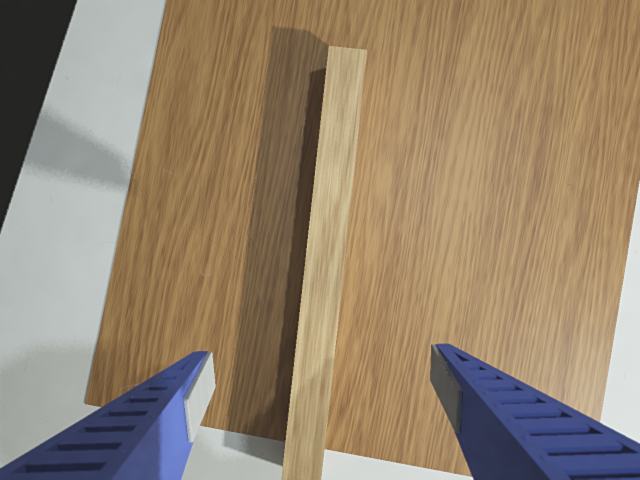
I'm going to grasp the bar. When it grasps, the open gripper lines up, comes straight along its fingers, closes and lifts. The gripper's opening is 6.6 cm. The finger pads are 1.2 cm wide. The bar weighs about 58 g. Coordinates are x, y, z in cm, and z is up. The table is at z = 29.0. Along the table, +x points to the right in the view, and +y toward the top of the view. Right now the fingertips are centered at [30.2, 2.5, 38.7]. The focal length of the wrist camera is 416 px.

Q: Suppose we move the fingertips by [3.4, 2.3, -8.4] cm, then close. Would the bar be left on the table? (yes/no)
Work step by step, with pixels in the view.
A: Open fingertips: [323, 277] and [452, 273]
Their height above the table: 1.2 cm
Way in: a finger hits the bar at [315, 297].
Answer: yes

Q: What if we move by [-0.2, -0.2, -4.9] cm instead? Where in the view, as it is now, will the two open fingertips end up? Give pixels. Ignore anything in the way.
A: [237, 342] and [393, 337]

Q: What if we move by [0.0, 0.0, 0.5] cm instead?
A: [209, 374] and [435, 367]

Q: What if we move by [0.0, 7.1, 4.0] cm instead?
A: [169, 87] and [477, 78]

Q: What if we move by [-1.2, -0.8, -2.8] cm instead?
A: [201, 369] and [379, 363]

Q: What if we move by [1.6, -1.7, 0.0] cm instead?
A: [267, 424] and [484, 417]

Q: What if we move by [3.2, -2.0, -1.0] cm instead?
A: [318, 423] and [519, 416]

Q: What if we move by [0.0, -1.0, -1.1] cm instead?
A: [222, 391] and [421, 384]

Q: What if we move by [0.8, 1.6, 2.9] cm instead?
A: [217, 336] and [495, 327]
